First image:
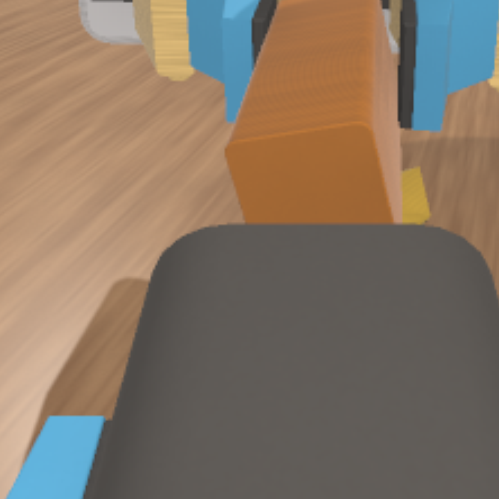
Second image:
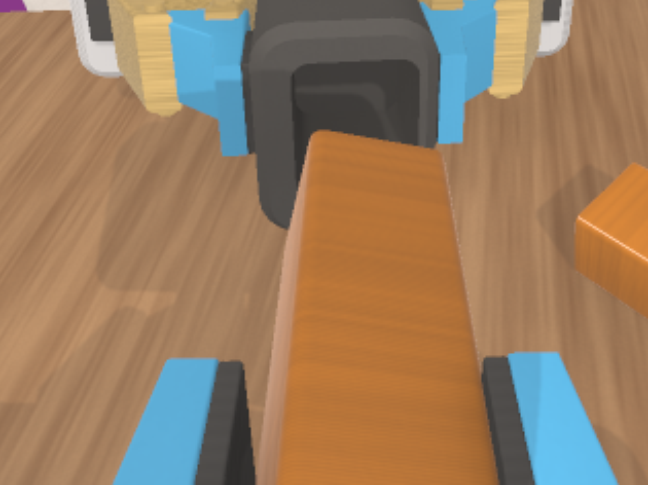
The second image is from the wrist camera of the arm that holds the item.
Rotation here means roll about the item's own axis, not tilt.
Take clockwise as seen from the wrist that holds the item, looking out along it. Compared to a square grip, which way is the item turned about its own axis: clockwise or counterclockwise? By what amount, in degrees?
Clockwise, 12.8°
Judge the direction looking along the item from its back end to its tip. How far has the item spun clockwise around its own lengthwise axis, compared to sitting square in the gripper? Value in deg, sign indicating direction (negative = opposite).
12.8
